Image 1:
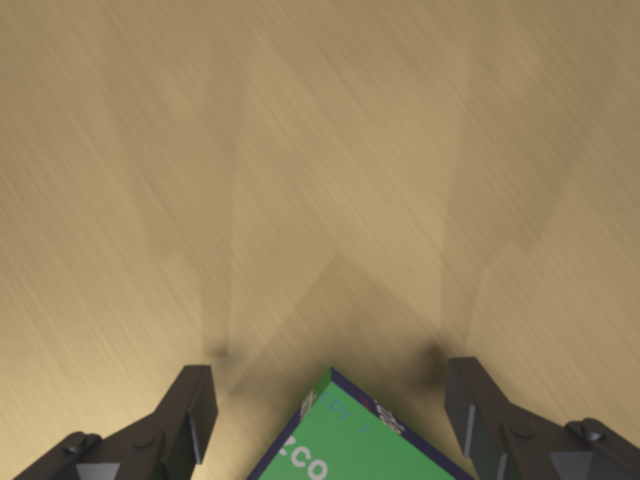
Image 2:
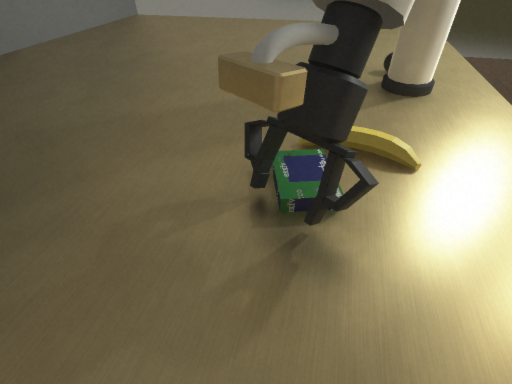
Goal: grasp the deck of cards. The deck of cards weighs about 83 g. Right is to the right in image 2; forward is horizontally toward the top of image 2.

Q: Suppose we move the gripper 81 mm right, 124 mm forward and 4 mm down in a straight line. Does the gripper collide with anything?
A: Yes.
